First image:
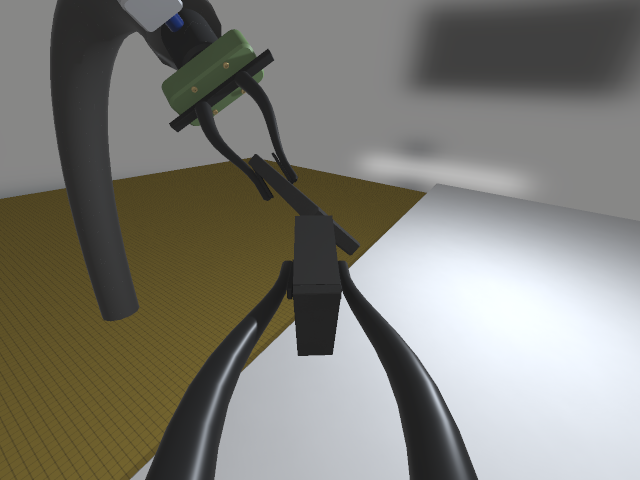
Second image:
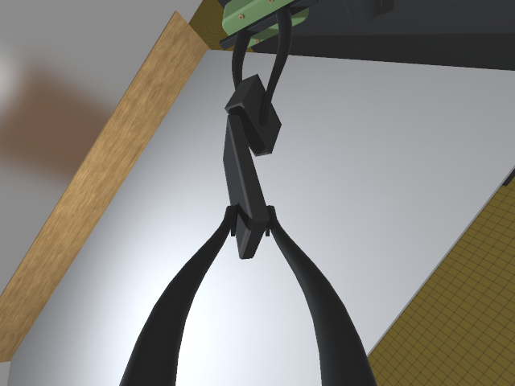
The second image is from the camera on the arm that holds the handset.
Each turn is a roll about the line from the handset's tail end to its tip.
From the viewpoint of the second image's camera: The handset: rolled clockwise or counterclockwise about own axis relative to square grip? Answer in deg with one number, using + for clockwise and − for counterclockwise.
+10.7
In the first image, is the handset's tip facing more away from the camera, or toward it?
Toward
